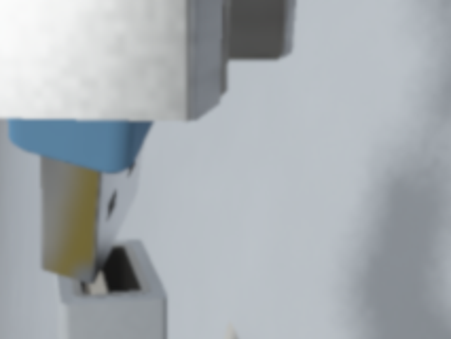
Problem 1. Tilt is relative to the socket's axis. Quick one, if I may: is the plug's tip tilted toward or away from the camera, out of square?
Away
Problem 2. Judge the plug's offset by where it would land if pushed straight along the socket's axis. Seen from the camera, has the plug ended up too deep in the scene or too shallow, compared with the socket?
Too shallow
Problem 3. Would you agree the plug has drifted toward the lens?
Yes
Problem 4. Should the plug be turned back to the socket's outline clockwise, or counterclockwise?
counterclockwise
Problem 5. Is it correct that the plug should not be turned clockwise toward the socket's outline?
Yes
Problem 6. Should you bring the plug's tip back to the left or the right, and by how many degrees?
The right, 4.4°
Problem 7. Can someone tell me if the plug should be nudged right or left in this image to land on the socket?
It should be nudged right.
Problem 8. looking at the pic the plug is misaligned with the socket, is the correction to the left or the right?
to the right
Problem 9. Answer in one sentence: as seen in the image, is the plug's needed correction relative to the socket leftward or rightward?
Its needed correction is rightward.
